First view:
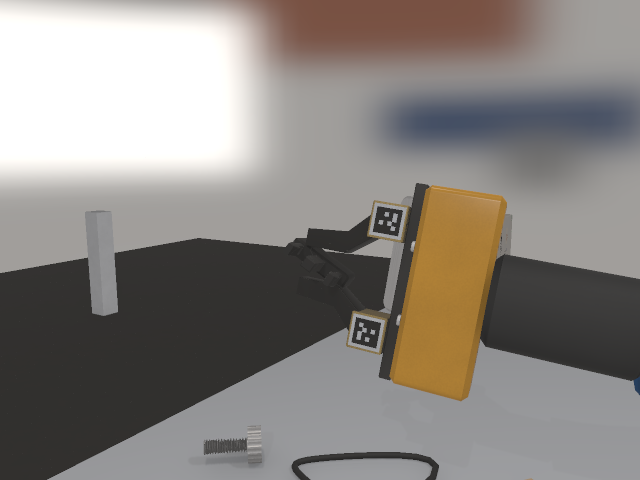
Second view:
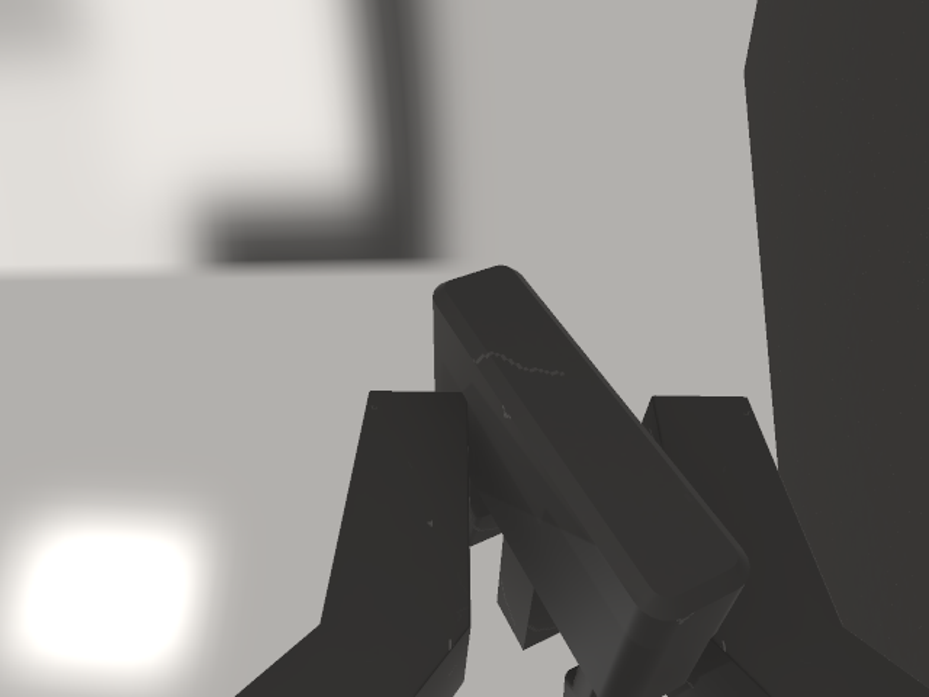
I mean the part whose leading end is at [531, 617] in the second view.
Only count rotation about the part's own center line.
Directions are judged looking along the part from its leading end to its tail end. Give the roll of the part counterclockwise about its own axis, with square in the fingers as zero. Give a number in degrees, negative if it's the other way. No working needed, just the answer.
-25

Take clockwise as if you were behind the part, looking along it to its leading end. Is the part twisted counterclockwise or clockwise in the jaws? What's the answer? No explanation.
counterclockwise
